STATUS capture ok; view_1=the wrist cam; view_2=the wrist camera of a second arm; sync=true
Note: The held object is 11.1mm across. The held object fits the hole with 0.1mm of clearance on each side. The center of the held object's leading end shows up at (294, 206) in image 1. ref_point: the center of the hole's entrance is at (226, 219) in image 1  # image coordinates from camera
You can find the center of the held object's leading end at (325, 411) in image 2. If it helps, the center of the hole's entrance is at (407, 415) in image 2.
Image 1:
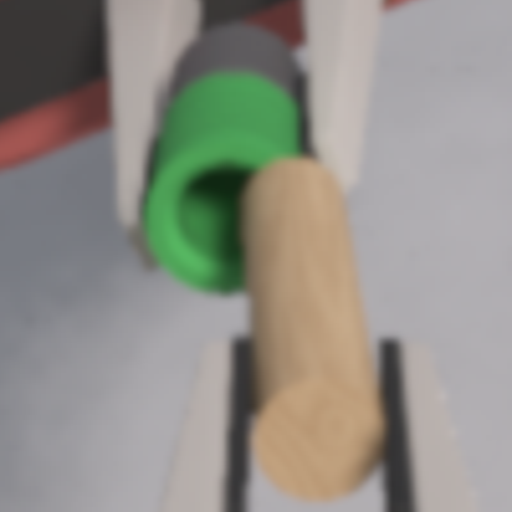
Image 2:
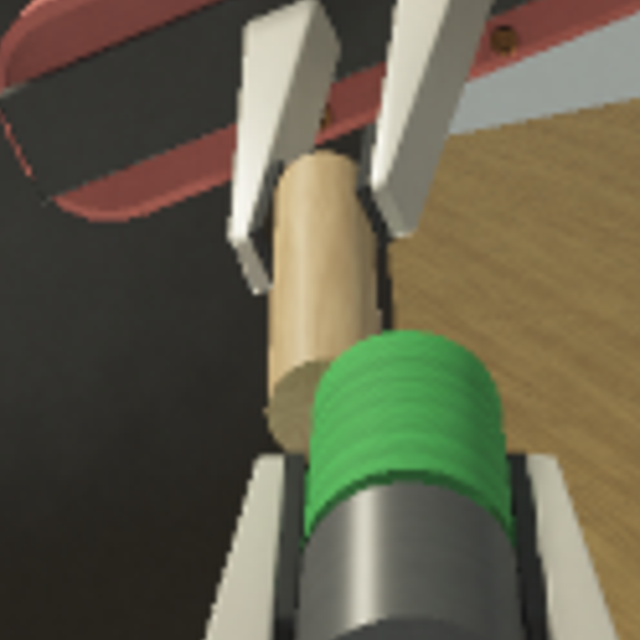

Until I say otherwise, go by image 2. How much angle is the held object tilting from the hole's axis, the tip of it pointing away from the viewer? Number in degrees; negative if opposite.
-1
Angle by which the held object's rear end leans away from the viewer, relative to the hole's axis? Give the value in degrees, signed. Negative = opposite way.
1
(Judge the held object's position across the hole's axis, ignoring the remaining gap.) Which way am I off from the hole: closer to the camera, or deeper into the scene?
Deeper into the scene.
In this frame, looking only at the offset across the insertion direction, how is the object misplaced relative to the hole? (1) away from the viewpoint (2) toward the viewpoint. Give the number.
1
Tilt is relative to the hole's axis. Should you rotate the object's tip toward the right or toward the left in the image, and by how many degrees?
Toward the left, 2°
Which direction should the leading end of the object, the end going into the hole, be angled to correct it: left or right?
left
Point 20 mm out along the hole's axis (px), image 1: (219, 304)
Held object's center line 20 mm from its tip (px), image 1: (303, 290)
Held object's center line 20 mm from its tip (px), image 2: (324, 309)
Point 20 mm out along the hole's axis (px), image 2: (406, 308)
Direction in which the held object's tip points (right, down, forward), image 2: [0.03, 0.25, -0.97]
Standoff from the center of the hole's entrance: 0.0019 m
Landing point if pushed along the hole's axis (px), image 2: (325, 422)
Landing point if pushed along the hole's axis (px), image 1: (294, 199)
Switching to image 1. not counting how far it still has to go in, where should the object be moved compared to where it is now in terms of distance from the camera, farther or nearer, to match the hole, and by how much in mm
farther, 2.6 mm
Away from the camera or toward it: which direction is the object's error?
Toward the camera.
